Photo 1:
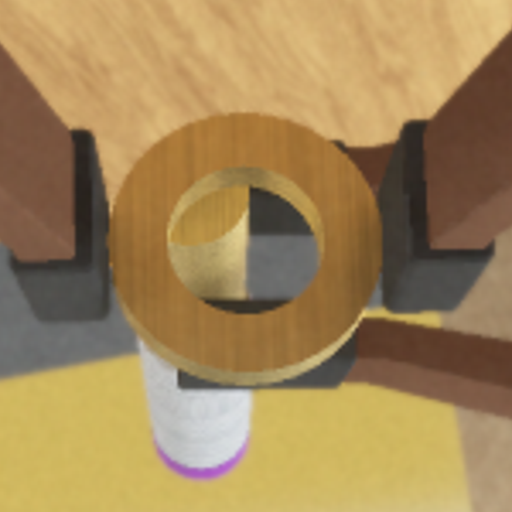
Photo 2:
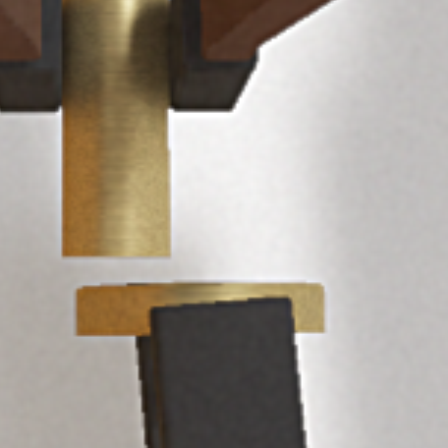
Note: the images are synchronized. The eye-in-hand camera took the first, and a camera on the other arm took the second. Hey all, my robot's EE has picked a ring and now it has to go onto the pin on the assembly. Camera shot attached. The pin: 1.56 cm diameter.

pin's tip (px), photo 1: [190, 190]
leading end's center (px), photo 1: [242, 257]
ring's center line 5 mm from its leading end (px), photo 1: [245, 243]
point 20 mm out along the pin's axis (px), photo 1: [187, 125]
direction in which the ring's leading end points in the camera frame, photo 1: [-0.01, 0.26, 0.97]
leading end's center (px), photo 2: [198, 286]
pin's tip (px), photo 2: [116, 257]
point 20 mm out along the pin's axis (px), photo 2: [116, 398]
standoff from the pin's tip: 4.2 mm
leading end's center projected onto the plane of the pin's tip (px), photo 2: [198, 256]
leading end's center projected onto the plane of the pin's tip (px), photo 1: [242, 268]
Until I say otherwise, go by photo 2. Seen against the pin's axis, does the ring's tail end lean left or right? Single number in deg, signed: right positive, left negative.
+1
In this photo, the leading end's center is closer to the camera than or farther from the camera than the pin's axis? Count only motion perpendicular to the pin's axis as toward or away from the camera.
closer
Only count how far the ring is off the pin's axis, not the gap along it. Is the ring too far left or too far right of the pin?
right
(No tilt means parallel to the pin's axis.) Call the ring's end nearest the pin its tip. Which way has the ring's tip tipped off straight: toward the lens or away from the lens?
Away from the lens, by 2°.
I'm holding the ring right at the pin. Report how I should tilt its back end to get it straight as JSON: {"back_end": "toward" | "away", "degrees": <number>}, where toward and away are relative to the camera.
{"back_end": "away", "degrees": 2}
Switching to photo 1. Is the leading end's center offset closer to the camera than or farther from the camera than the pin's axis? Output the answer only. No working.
closer
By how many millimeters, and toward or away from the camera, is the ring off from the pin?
11.0 mm toward the camera.
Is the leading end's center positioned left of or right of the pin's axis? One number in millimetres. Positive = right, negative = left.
+6.8
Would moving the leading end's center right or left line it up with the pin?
left
